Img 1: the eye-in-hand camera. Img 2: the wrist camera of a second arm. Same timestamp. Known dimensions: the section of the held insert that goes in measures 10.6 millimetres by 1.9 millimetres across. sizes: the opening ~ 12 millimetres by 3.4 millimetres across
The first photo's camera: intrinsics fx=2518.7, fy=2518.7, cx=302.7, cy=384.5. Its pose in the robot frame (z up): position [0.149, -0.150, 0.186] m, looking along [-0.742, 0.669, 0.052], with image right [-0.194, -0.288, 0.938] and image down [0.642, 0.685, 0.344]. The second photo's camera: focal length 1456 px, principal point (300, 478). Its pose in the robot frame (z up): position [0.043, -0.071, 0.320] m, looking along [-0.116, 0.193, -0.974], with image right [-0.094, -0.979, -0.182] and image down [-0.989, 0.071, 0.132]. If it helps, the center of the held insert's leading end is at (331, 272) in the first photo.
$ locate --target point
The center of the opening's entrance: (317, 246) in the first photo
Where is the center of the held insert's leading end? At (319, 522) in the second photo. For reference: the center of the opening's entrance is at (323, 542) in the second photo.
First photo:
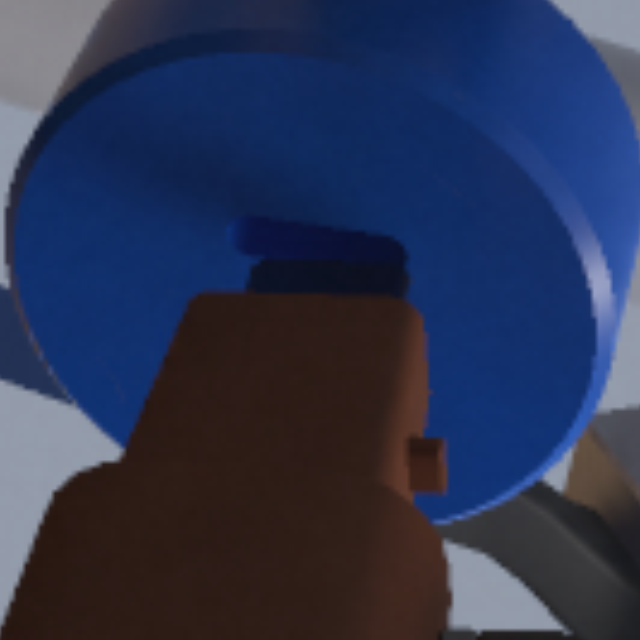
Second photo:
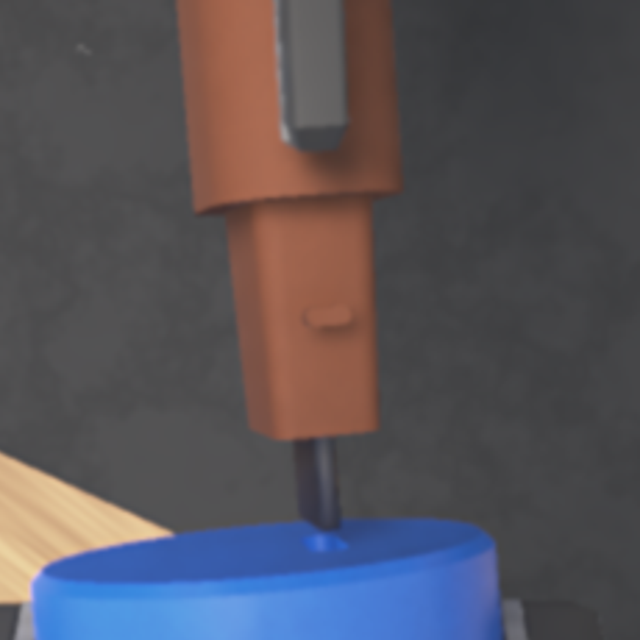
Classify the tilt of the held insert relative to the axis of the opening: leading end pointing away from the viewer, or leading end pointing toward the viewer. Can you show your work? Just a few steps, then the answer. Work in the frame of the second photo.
If it were straight, the held insert would be seen about 84° from end-on
It's seen about 81° from end-on
Its back end leans 84 - 81 = 3° toward the viewer, so its leading end points away from the viewer
Final answer: Away
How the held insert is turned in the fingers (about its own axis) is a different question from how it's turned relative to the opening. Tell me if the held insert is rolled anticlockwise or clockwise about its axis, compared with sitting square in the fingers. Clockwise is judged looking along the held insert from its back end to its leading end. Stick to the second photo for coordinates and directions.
Anticlockwise
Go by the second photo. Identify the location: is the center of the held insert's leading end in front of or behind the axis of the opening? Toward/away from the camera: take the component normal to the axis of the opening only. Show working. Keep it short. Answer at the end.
The second photo: leading end at (319, 522), opening at (323, 542)
The first photo: leading end at (331, 272), opening at (317, 246)
Let g be the gap along the axis, d the offset away from the second photo's camera, and s the offset to the right in the second photo
s ≈ -0.2 mm
In the second photo it looks 1.9 mm out along the axis: 0.99 g + 0.12 d = 1.9
In the first photo it looks 1.4 mm across the axis (right is positive): -0.98 d - 0.18 s = 1.4
Solving: g = 2.1 mm, d = -1.4 mm
Final answer: In front
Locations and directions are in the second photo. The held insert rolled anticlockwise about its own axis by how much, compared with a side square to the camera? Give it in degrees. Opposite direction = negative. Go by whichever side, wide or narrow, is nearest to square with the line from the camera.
12
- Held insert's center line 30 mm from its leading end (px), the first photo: (239, 595)
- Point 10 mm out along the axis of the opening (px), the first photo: (280, 340)
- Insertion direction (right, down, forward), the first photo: [0.24, -0.63, 0.74]
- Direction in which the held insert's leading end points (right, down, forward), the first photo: [0.18, -0.63, 0.75]
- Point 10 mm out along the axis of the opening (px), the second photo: (313, 432)
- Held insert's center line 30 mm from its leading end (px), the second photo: (293, 182)
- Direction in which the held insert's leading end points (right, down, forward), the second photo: [0.08, 0.99, 0.13]
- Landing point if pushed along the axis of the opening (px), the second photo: (321, 545)
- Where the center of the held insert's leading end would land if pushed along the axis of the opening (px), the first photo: (338, 253)
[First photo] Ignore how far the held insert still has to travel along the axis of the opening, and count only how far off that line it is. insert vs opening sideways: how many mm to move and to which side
1.4 mm, left
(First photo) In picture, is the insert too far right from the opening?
Yes
